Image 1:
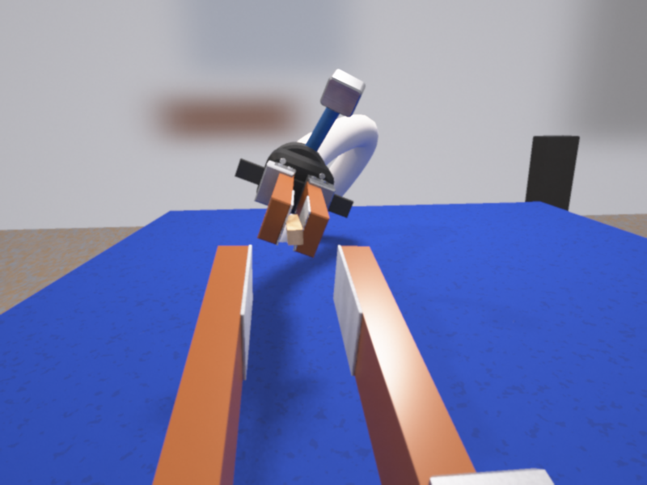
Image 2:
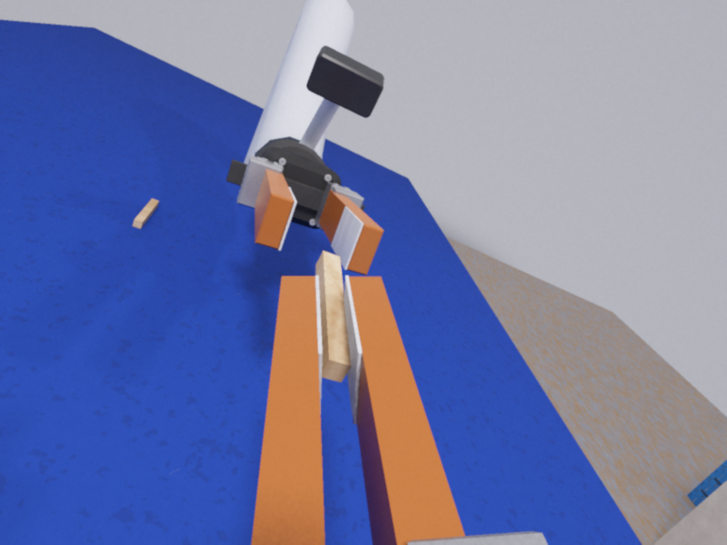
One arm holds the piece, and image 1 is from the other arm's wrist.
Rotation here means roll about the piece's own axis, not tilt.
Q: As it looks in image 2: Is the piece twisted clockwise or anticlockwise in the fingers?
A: clockwise
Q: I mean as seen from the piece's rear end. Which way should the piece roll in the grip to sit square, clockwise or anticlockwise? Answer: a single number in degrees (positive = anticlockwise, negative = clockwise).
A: +23
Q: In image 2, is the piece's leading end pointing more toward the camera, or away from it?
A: away
